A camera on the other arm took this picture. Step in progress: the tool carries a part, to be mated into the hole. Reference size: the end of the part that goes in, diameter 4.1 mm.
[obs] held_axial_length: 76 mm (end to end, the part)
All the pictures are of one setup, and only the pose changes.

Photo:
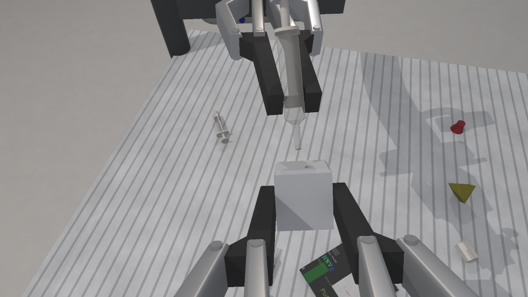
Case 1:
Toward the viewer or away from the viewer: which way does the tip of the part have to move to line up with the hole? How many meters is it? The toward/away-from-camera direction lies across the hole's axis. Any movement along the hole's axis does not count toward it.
Toward, 0.0030 m
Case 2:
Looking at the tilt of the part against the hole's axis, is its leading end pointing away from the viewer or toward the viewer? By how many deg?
Away, 0.8°
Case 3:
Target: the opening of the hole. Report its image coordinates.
[309, 166]
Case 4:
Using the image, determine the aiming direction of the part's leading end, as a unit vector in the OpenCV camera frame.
[0.12, 0.97, 0.20]

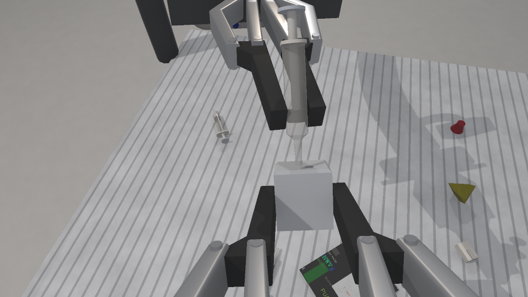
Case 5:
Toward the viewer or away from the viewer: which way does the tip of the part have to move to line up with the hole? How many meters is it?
Away, 0.0041 m
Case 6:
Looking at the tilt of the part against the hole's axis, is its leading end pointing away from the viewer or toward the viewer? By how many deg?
Away, 0.8°
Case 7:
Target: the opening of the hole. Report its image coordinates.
[309, 166]
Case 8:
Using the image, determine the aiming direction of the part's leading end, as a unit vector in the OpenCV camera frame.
[0.07, 0.98, 0.21]

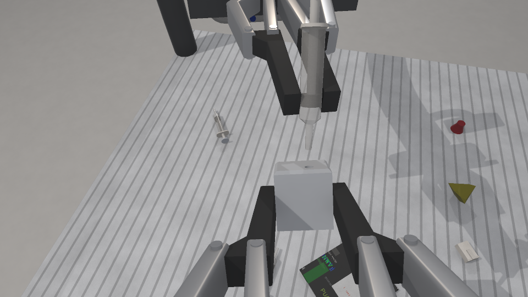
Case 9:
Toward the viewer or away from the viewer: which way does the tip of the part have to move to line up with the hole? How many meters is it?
Away, 0.0002 m
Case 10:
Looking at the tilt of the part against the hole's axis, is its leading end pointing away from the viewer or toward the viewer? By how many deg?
Away, 5.3°
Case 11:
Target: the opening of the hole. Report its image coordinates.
[309, 166]
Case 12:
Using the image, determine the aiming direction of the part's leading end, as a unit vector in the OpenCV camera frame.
[0.00, 0.96, 0.29]

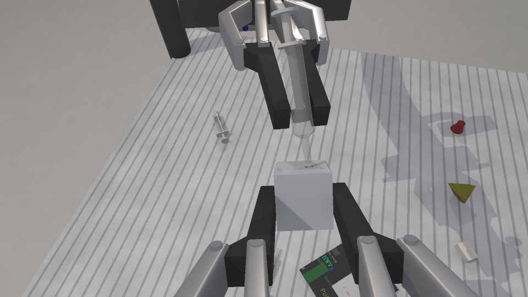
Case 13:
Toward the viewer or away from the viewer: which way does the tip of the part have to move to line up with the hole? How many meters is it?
Away, 0.0001 m
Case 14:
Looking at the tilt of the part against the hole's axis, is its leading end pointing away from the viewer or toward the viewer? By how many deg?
Away, 3.3°
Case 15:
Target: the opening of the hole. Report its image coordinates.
[309, 166]
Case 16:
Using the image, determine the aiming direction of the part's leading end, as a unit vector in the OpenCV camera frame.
[0.18, 0.95, 0.24]

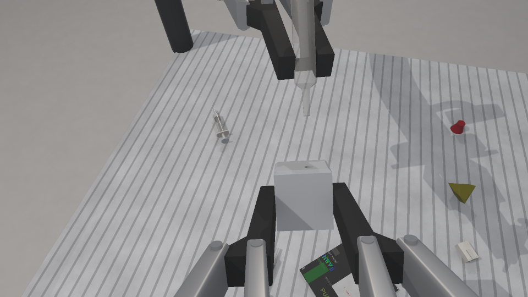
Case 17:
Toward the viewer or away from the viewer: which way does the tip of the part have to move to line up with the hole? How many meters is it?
0.0000 m
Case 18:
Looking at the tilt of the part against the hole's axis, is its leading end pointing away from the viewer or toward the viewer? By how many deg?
0.0°
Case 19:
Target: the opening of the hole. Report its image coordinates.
[309, 166]
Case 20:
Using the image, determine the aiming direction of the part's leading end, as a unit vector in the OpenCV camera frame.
[0.07, 0.98, 0.20]

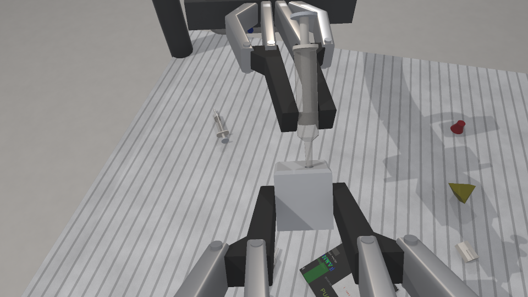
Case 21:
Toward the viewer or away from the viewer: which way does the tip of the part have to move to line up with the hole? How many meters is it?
Toward, 0.0002 m
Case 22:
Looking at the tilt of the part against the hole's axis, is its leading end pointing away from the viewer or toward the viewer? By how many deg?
0.0°
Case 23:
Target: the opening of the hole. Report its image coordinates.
[309, 166]
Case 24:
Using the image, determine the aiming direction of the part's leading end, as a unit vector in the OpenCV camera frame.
[0.06, 0.98, 0.20]

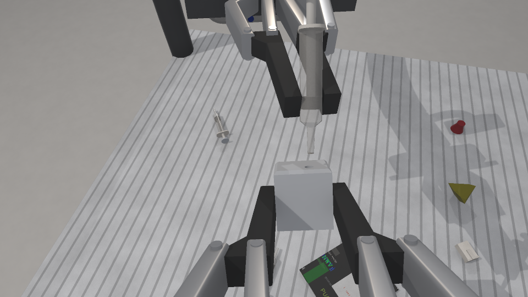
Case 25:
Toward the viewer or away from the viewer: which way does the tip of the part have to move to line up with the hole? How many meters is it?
Away, 0.0037 m
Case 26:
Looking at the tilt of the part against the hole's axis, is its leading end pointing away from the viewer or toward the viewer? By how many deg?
Away, 0.6°
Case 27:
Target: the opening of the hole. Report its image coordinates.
[309, 166]
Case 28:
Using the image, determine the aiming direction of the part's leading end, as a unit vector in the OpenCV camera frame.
[0.03, 0.98, 0.21]

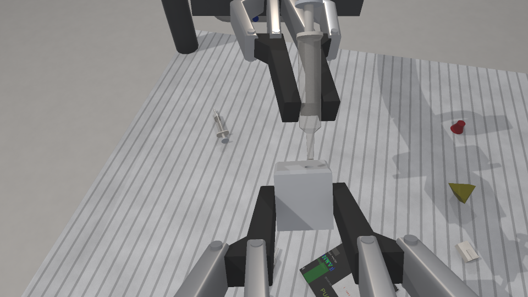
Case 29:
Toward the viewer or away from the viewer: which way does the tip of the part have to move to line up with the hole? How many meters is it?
Away, 0.0039 m
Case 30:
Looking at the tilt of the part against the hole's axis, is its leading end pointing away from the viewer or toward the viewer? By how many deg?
Toward, 1.5°
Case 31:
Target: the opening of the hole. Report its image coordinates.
[309, 166]
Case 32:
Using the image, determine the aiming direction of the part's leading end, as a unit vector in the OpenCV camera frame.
[0.04, 0.98, 0.17]
